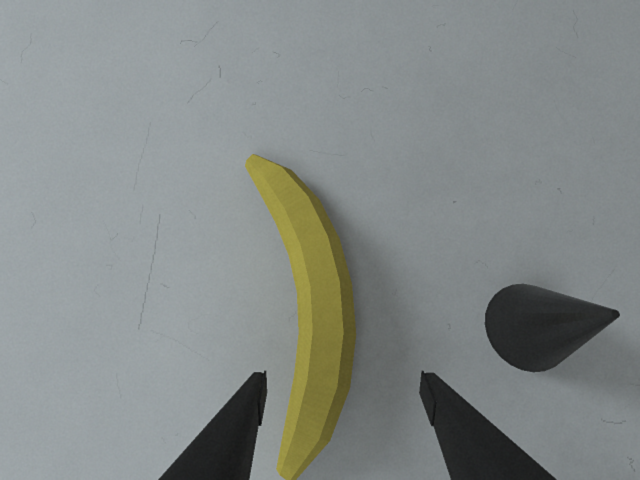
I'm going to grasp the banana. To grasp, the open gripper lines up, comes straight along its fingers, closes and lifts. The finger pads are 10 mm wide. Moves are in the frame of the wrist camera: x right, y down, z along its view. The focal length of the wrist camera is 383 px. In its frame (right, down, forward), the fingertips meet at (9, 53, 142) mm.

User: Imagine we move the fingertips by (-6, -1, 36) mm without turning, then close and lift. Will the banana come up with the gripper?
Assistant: Yes.

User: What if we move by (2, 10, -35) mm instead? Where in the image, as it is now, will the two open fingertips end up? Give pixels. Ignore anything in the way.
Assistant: (257, 462) and (460, 462)

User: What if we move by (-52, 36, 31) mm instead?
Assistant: (161, 435) and (287, 435)

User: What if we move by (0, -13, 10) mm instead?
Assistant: (270, 340) and (413, 340)

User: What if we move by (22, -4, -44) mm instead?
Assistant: (328, 431) and (550, 431)
